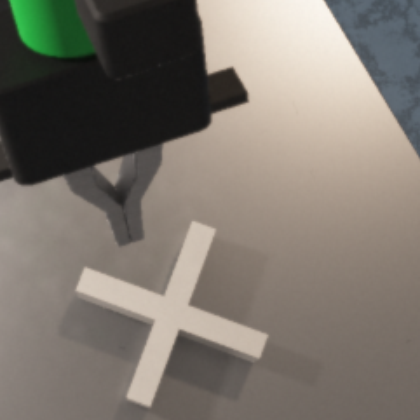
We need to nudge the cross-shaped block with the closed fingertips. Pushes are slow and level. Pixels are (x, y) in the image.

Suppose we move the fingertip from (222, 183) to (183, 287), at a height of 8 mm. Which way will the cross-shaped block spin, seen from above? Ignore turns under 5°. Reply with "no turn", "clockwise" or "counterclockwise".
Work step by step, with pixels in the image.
In the image, it goes mostly down.
The center of mass is at (170, 315).
The push's line passes through the center of mass.
Pushing down, through the center of mass, slides it with almost no turn.
Answer: no turn
